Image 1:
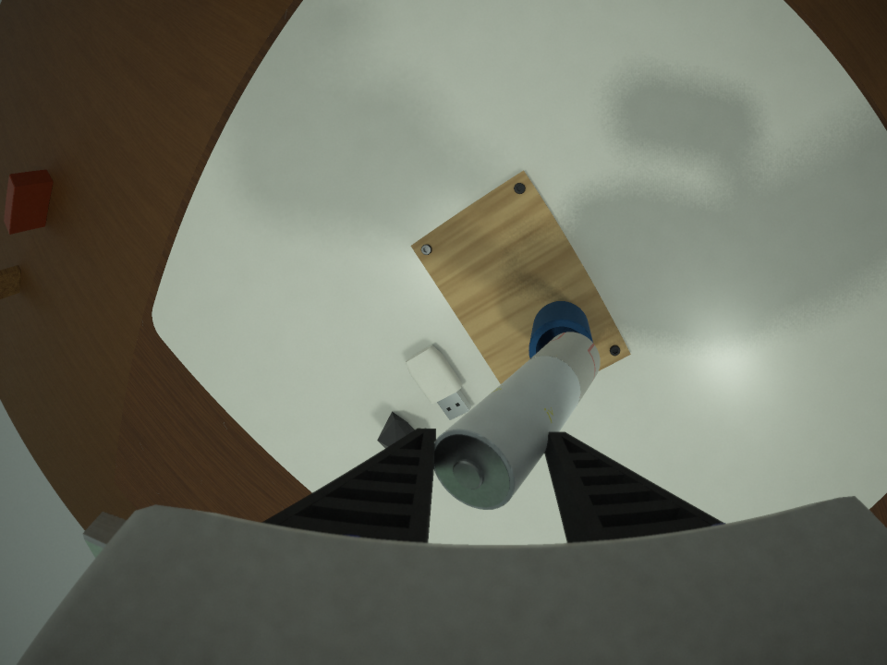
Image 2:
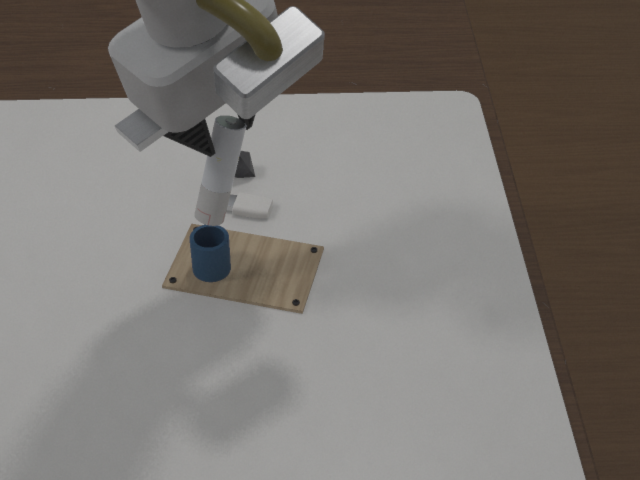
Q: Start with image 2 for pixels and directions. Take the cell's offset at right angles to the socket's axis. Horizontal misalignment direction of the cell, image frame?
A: right
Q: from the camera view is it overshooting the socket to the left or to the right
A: to the right
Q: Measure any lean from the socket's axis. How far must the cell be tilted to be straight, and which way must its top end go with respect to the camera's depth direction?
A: 11.1 degrees, top end toward the camera
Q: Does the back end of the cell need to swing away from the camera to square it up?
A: No
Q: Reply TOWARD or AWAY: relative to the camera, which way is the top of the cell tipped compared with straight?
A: AWAY
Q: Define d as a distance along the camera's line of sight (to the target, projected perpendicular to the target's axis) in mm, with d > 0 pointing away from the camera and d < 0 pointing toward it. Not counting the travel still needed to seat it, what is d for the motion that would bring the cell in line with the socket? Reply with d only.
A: 6.4
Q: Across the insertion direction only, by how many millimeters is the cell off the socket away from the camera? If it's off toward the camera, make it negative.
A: -6.4 mm
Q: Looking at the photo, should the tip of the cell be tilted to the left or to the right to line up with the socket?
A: To the right.
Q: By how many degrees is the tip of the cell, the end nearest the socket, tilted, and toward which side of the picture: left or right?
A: 14.8° to the left
